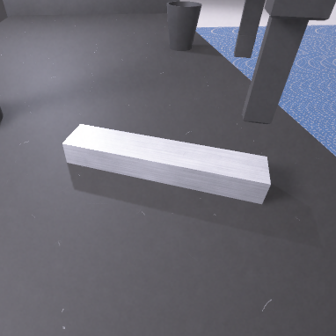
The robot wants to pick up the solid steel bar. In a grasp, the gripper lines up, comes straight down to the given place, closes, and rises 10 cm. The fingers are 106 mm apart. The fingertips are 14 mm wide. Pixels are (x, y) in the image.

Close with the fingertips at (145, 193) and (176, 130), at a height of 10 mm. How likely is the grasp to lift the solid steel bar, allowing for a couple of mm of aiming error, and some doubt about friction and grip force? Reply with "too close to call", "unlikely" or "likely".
too close to call
